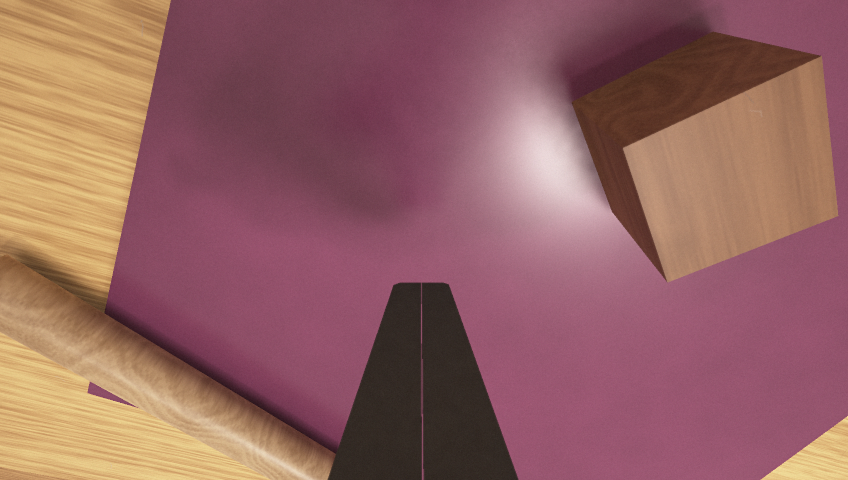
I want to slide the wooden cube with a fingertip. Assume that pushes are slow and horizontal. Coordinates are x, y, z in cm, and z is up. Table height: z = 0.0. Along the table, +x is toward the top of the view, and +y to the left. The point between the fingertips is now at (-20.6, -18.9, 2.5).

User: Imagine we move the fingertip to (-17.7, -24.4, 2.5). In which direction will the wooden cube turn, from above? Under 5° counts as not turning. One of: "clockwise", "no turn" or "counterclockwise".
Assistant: no turn

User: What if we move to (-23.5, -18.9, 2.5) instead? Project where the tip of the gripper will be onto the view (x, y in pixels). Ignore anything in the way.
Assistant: (421, 367)
